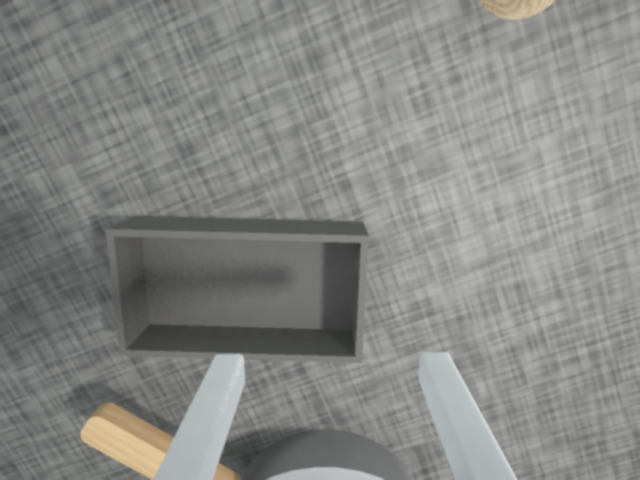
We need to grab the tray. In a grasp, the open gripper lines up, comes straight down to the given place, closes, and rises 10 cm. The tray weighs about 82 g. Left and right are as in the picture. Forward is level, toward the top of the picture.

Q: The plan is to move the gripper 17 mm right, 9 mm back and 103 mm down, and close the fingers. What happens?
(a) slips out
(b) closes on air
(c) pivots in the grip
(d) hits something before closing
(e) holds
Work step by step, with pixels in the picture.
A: Open fingertips: (304, 290) and (410, 288)
Their height above the table: 9 mm
Way in: clear.
The fingers overlap it by 29 mm from their tips.
Width at the pads: 3 mm
Once gripped, the pads press on it head-on.
Weight: about 82 g
Center of mass: (246, 283), 70 mm horizontally from the middle of where it's gripped
The pads can hold that.
Answer: e

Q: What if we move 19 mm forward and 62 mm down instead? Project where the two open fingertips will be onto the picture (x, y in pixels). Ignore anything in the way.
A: (266, 269) and (395, 267)

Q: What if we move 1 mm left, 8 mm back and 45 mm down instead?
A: (261, 332) and (397, 330)

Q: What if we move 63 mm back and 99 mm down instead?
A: (278, 370) and (380, 369)

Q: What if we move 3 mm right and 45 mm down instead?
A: (267, 317) and (404, 315)
